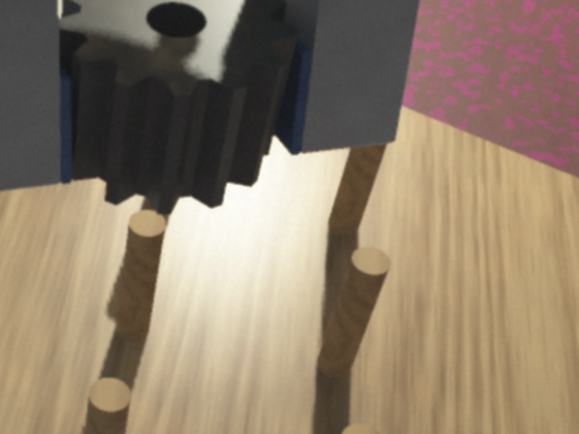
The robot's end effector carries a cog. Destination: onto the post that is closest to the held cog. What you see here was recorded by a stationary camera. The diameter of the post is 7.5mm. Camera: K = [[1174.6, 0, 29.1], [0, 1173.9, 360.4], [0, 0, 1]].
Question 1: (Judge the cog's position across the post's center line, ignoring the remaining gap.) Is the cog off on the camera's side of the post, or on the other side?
the other side
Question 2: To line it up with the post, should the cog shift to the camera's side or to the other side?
the camera's side
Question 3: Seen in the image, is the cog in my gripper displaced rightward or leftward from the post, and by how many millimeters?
Rightward, 2.4 mm
